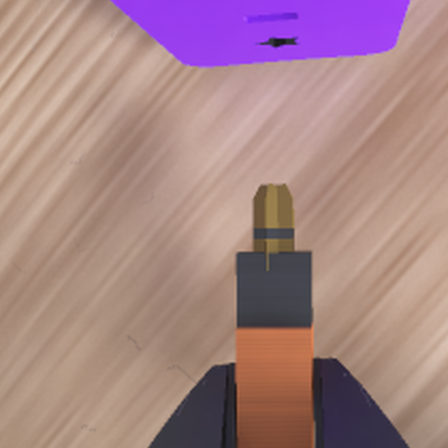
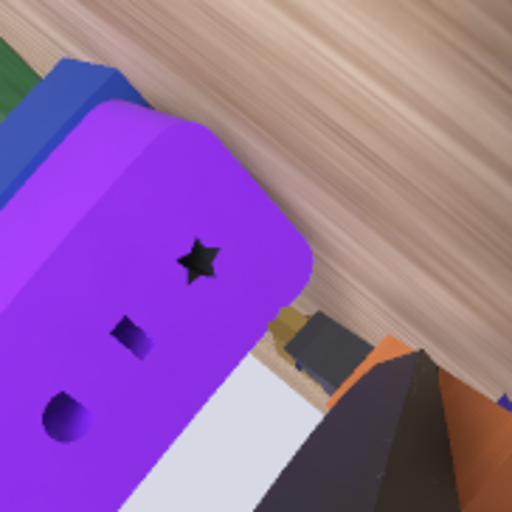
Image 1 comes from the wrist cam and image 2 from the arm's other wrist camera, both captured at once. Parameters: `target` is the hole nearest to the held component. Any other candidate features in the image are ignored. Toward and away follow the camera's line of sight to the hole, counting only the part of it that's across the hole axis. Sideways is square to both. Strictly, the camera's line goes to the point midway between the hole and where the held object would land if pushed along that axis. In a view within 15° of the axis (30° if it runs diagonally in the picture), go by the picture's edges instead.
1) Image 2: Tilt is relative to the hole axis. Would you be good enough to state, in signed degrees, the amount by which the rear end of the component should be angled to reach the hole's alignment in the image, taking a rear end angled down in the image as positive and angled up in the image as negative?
-2°

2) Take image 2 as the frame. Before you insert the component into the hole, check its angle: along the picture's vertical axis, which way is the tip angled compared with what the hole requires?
Up

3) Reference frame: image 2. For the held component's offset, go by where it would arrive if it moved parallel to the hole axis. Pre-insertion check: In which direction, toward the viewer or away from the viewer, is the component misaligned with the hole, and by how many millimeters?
Away from the viewer, 2.3 mm

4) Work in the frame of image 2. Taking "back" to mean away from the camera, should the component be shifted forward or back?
forward

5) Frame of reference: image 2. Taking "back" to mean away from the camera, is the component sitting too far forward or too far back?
too far back

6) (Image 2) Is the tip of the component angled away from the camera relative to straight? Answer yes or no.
no

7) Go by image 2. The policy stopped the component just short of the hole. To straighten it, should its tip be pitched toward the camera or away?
Its tip should be pitched away from the camera.

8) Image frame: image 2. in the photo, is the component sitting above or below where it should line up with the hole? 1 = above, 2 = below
2

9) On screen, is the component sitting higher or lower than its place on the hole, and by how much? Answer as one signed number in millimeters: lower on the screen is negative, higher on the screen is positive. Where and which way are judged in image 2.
-1.5 mm
